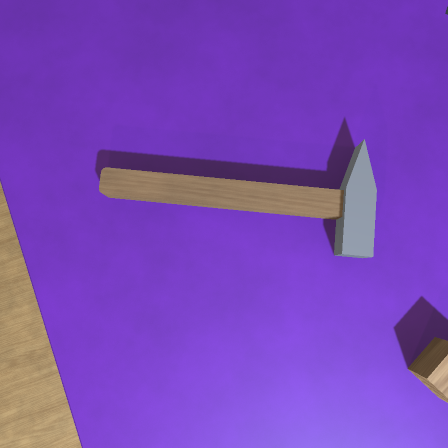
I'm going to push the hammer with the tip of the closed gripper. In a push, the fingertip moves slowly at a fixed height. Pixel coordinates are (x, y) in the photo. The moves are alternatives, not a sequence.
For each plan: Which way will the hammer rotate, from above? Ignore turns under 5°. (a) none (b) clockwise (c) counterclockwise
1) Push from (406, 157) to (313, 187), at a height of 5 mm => c
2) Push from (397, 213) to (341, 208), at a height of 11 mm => a
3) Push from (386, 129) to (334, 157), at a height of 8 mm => c
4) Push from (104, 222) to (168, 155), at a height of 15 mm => b
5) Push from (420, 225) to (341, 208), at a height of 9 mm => a
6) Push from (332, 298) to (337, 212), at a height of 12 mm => a
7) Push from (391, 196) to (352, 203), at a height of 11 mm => a
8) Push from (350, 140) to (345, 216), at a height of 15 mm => b
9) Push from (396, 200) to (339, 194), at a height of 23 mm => c
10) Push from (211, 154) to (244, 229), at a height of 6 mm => c
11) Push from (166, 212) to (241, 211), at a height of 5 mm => a
